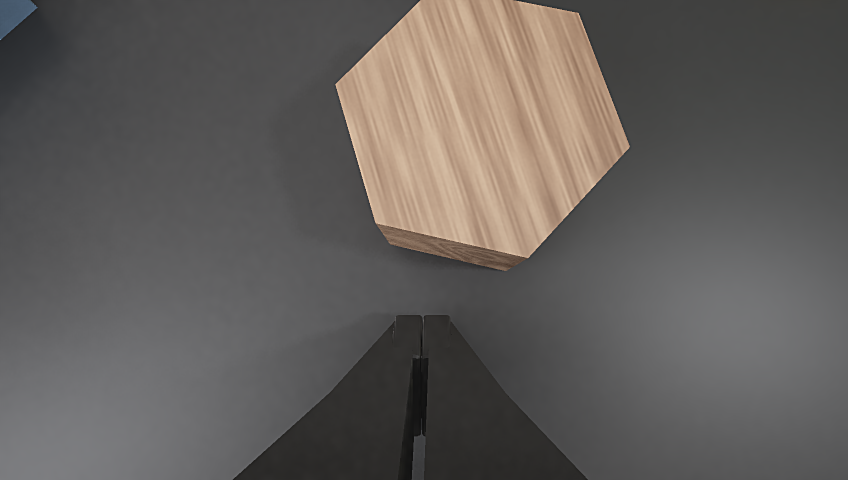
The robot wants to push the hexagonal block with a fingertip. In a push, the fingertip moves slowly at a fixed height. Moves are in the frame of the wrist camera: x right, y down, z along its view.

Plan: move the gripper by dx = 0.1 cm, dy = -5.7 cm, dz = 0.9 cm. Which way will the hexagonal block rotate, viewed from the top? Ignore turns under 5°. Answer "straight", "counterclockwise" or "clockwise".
clockwise

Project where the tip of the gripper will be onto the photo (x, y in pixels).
(426, 131)

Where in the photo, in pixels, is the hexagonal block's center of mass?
(474, 141)
